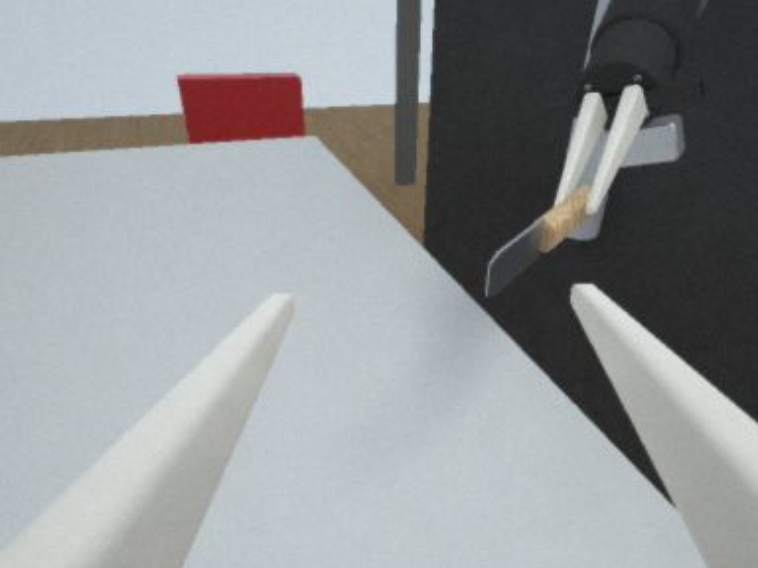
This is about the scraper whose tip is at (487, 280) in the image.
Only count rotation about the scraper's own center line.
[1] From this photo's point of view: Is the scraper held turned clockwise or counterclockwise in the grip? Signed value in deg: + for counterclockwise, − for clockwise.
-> -18
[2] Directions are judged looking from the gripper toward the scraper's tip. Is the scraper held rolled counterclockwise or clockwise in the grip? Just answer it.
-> Counterclockwise
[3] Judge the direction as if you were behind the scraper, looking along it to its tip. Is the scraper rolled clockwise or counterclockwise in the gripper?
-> Counterclockwise
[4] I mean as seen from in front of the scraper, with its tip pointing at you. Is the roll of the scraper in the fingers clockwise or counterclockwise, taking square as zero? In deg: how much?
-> Clockwise, 18°
